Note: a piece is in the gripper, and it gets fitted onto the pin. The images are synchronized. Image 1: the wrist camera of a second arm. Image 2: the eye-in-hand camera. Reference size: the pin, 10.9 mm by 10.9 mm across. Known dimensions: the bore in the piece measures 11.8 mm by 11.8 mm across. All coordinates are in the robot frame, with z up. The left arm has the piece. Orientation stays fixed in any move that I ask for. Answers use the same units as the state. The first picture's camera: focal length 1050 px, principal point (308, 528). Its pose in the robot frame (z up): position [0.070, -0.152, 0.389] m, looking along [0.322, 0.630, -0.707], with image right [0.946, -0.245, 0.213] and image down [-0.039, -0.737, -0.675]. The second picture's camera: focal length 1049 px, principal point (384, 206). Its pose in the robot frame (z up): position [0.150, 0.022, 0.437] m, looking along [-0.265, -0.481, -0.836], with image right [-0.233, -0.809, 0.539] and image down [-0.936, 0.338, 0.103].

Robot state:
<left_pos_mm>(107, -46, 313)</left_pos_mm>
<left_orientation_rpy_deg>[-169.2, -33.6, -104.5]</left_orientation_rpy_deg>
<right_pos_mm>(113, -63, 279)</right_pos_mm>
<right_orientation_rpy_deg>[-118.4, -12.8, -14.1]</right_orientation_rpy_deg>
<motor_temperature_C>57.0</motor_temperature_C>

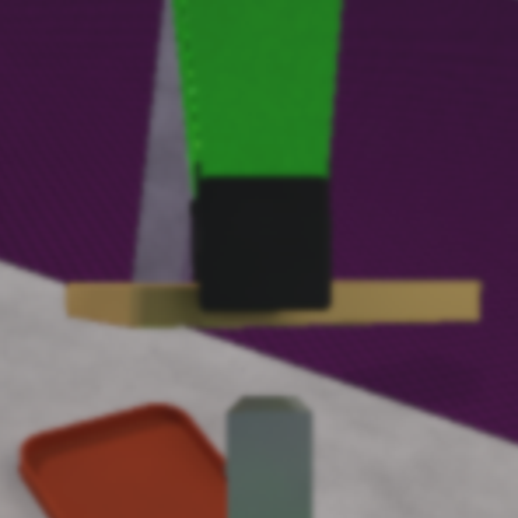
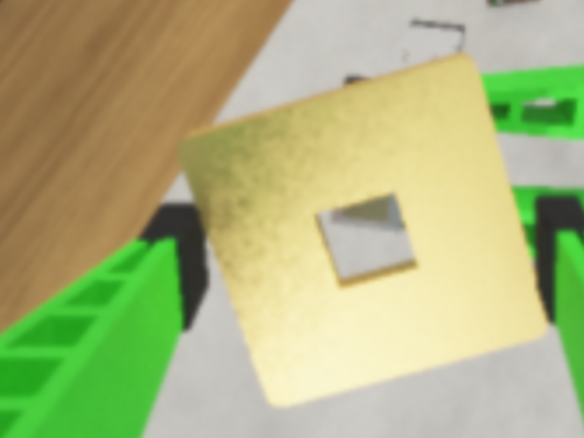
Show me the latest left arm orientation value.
[-169.2, -33.6, -104.5]
